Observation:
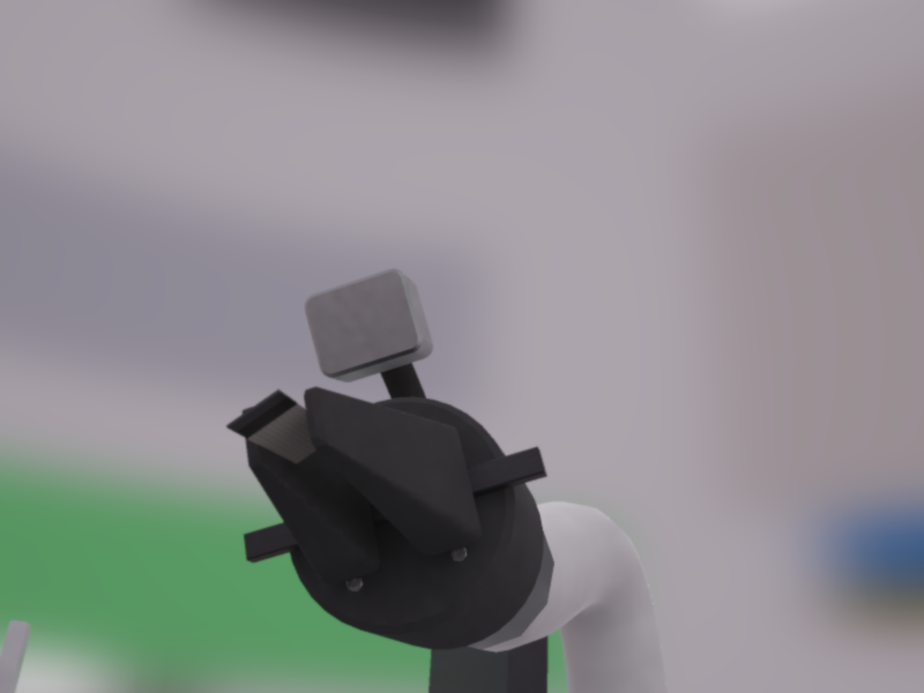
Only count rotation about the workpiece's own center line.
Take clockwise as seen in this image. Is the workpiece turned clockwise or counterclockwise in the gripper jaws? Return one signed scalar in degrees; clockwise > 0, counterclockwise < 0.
-19
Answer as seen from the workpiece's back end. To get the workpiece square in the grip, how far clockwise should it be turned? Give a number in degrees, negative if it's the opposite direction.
-19
